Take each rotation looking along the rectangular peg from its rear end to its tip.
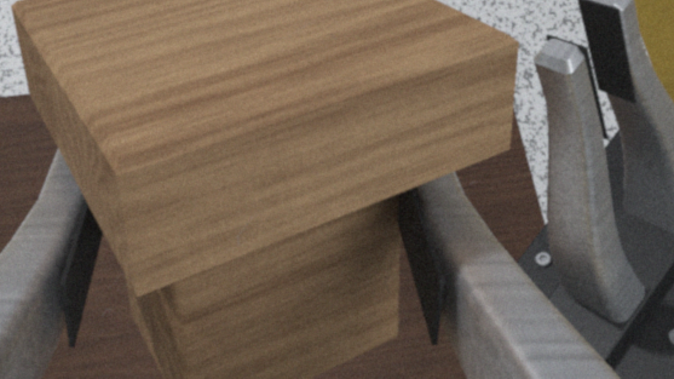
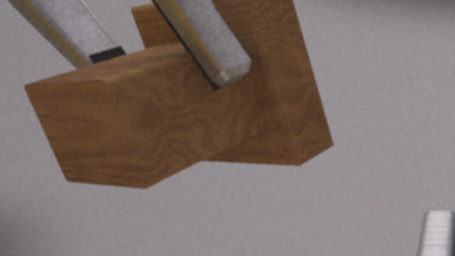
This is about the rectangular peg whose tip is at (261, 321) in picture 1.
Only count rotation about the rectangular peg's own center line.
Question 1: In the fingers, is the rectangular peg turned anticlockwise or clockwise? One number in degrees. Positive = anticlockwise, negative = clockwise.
+27

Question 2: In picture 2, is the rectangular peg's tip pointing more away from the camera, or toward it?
toward

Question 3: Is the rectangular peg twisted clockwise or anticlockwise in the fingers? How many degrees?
anticlockwise, 27°
